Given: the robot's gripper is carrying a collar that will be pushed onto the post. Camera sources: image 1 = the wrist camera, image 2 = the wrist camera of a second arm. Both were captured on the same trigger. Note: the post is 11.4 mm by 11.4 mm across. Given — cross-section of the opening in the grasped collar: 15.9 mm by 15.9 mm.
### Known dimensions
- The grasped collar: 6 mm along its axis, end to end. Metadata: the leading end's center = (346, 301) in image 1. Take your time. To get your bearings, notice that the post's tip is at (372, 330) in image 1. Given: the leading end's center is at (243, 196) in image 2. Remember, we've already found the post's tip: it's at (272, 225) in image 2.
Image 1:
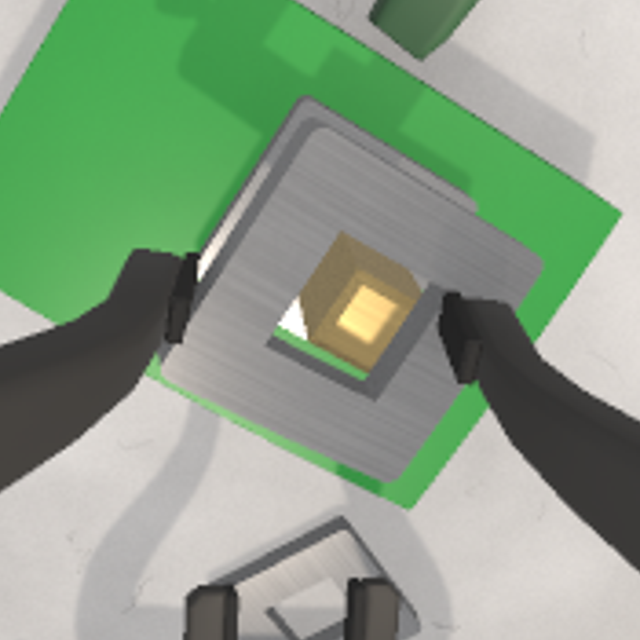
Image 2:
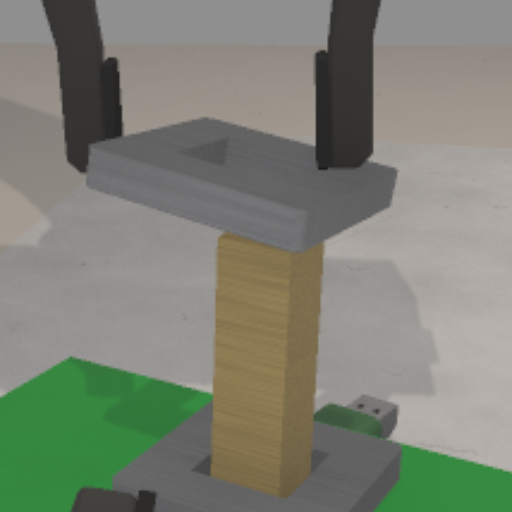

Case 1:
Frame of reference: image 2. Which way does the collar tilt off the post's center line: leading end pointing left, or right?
left
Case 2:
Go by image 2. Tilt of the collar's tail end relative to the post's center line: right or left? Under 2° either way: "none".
right
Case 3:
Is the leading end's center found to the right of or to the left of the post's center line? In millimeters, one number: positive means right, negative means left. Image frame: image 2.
-4
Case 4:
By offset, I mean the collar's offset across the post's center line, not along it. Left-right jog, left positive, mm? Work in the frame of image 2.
-4 mm
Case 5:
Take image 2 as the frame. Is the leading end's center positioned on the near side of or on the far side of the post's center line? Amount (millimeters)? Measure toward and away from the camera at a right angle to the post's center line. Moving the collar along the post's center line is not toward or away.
5 mm to the far side
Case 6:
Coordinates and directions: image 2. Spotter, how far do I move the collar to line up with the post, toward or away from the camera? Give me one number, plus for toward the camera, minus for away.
+5 mm
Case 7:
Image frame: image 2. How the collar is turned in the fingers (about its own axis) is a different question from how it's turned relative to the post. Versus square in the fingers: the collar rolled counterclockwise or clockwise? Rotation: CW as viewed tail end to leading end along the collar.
clockwise
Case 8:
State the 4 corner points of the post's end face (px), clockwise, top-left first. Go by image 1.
(362, 285), (421, 318), (381, 374), (323, 342)
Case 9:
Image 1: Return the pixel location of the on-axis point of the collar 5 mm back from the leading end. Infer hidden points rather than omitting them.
(357, 317)
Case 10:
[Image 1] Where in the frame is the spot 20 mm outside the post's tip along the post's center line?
(400, 400)
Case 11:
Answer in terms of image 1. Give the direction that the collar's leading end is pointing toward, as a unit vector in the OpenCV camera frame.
[-0.19, -0.15, 0.97]
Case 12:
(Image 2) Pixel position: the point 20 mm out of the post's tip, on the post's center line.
(278, 85)
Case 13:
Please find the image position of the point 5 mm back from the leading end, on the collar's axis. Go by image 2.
(249, 163)
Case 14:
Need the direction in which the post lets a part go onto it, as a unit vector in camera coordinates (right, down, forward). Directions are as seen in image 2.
[-0.02, 0.94, 0.33]
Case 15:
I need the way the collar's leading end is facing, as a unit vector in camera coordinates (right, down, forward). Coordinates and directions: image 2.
[-0.15, 0.93, 0.34]
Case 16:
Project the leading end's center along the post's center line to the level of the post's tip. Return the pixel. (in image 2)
(243, 215)
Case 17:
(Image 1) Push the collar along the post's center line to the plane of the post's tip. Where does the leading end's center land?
(343, 293)
